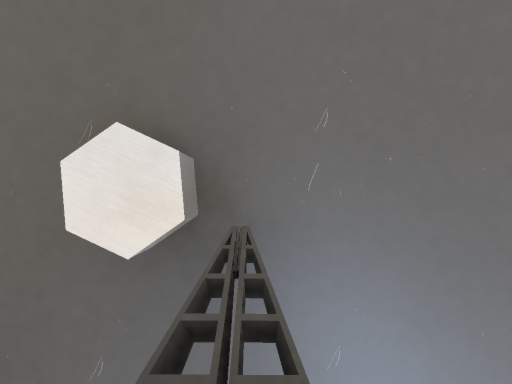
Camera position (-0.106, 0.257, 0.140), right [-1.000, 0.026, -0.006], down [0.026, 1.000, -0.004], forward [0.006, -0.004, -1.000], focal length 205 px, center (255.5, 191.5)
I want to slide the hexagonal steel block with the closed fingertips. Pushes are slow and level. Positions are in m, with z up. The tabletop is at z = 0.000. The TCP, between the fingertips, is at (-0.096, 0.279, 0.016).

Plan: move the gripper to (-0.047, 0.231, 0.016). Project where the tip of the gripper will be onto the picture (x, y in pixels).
(158, 154)

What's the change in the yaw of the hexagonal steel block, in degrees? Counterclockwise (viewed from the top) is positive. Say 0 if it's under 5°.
23
